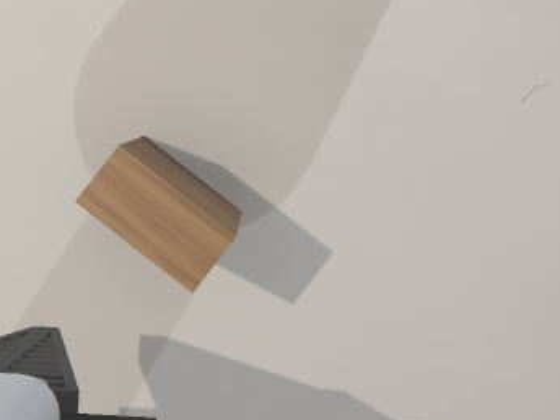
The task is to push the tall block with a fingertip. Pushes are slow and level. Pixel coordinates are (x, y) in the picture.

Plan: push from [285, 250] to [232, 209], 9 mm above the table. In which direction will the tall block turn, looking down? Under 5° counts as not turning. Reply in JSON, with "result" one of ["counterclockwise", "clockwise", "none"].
{"result": "counterclockwise"}
